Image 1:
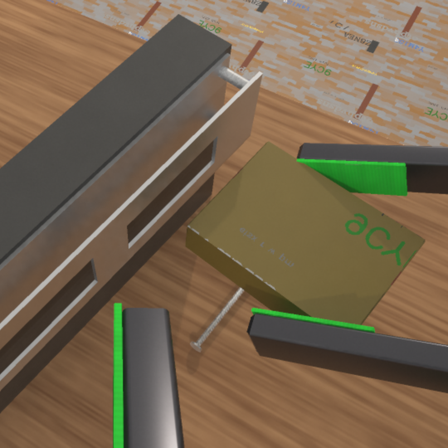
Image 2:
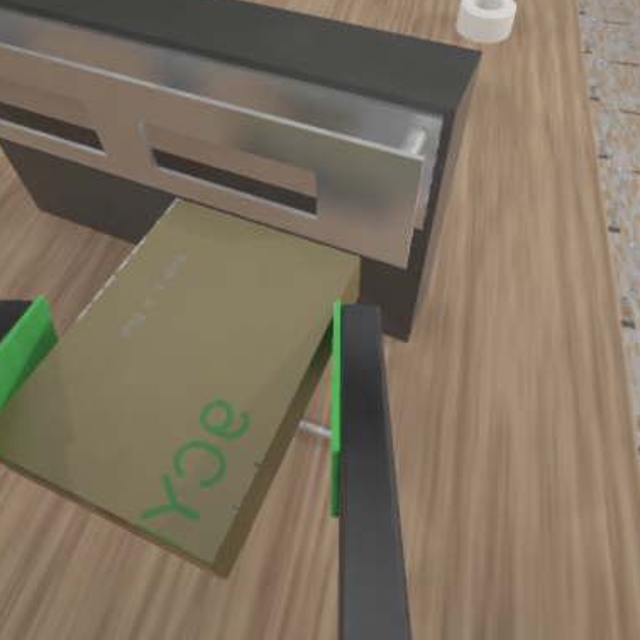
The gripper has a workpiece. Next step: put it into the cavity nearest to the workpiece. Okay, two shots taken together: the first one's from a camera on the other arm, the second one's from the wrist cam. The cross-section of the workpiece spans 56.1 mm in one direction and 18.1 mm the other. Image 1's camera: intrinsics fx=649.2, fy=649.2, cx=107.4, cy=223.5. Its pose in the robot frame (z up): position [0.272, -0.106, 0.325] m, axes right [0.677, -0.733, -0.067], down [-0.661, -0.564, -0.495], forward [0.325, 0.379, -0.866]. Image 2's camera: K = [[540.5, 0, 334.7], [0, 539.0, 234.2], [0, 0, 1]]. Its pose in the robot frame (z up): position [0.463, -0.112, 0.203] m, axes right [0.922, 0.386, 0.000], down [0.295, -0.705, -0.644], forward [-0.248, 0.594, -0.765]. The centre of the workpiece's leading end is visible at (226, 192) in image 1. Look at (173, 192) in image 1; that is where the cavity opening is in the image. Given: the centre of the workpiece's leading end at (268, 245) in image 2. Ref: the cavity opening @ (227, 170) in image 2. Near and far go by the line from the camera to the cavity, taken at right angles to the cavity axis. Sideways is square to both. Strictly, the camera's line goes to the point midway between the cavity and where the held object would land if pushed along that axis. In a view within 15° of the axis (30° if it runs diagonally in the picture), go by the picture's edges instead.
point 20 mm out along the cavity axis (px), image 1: (211, 218)
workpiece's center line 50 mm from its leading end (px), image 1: (324, 260)
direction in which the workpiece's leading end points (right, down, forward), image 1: [-0.74, -0.57, 0.37]
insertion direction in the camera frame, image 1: [-0.73, -0.56, 0.38]
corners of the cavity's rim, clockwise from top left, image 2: (137, 120), (315, 172), (317, 220), (154, 169)
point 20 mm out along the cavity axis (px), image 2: (190, 216)
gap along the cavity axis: 13.7 mm
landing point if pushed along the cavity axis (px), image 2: (289, 212)
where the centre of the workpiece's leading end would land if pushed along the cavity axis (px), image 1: (201, 176)
